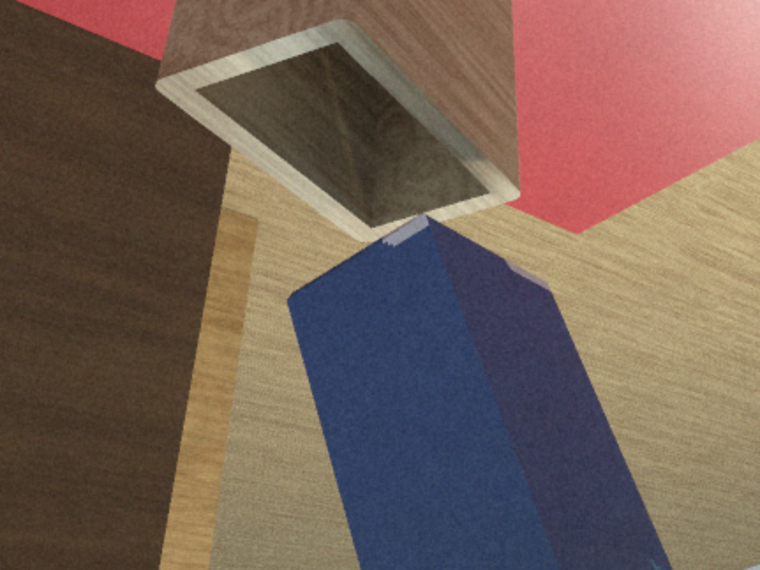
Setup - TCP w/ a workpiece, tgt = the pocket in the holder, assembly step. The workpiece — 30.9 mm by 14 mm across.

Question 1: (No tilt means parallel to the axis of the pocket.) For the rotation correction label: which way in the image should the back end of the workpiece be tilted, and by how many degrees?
Left, 20°
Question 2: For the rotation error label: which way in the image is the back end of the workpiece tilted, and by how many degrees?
Right, 20°
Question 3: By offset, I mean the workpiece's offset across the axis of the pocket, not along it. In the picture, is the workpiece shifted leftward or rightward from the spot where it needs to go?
It's shifted rightward.
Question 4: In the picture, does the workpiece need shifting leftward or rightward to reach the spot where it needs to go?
It needs shifting leftward.
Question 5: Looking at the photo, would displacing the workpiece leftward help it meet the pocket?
Yes
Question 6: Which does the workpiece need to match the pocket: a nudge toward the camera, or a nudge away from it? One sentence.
It needs a nudge toward the camera.
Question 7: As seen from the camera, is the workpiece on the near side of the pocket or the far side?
far
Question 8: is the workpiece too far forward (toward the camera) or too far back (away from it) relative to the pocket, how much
too far back, 4 mm
